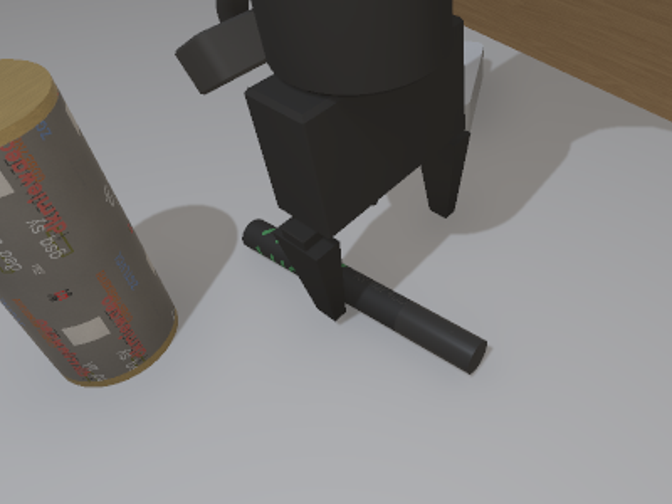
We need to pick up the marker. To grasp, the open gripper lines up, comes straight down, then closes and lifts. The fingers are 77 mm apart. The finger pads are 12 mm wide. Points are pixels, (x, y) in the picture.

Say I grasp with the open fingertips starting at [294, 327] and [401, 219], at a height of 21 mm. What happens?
The fingers miss it, and close on air.
